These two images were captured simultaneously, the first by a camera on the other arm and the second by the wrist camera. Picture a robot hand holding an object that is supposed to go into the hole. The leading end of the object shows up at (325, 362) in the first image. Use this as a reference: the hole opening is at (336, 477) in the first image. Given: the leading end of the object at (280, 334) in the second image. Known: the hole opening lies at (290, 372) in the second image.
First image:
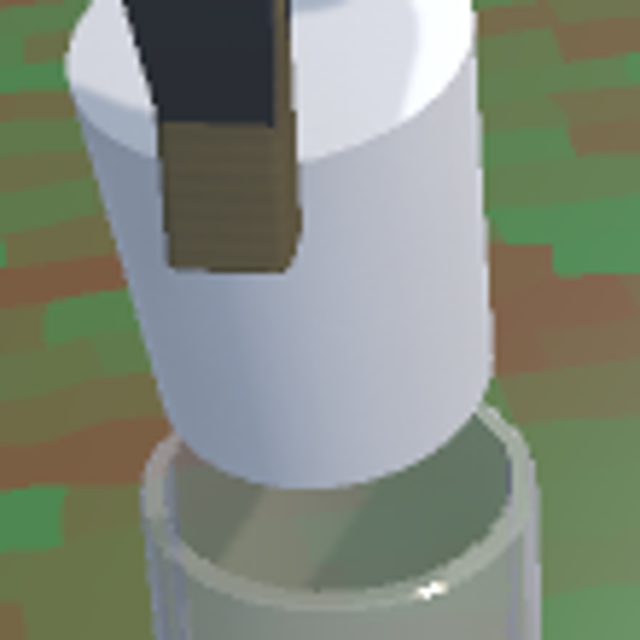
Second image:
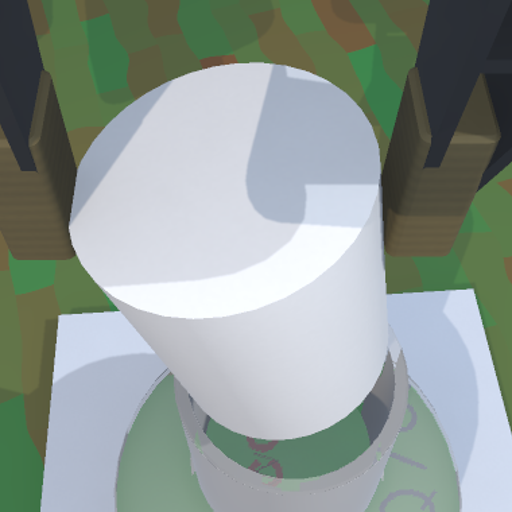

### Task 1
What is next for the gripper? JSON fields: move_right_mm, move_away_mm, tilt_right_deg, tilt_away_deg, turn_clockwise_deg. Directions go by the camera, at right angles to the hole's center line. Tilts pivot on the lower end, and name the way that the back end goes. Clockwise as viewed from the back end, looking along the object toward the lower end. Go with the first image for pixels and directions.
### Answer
{"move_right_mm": 0.2, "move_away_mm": 1.6, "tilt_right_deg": 4, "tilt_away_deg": 10, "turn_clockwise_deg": 0}
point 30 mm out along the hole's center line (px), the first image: (315, 202)
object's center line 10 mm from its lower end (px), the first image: (311, 281)
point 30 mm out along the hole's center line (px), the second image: (294, 280)
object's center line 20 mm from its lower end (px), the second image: (252, 262)
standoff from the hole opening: 14 mm
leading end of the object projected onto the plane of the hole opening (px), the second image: (280, 372)
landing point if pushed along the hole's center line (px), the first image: (334, 488)
